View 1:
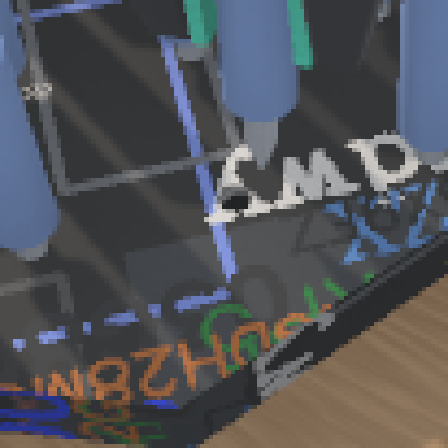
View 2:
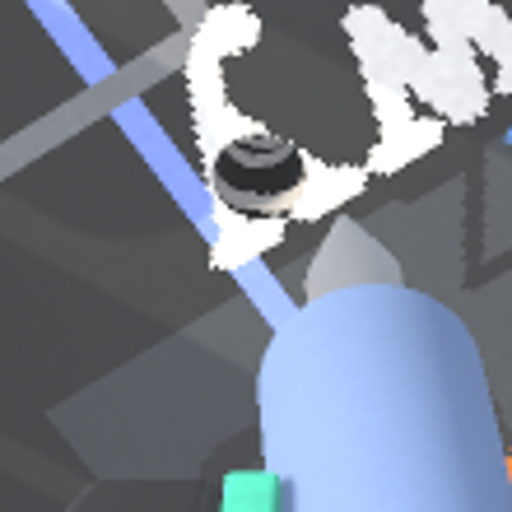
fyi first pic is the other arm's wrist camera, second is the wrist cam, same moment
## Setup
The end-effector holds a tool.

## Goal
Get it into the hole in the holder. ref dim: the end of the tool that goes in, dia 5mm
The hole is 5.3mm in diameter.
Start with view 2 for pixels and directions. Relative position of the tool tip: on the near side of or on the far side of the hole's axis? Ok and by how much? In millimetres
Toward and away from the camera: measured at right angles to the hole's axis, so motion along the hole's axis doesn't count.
Near side, 1.1 mm
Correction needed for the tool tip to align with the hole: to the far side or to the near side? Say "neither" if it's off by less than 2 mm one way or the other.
neither
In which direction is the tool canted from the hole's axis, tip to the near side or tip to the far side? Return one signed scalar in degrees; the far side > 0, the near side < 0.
-1
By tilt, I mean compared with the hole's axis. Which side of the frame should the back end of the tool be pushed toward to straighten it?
Left
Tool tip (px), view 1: (261, 167)
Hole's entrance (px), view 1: (235, 198)
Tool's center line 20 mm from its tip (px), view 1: (259, 83)
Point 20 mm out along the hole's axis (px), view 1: (224, 117)
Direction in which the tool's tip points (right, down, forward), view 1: [-0.03, 0.52, 0.85]
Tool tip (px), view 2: (343, 221)
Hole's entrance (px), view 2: (259, 176)
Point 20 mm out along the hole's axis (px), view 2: (254, 339)
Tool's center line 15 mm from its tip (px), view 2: (365, 353)
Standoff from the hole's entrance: 8.4 mm
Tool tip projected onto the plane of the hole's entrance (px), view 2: (341, 158)
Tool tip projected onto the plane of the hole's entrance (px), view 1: (265, 199)
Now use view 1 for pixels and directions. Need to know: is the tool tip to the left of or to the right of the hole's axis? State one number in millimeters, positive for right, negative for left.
4.6
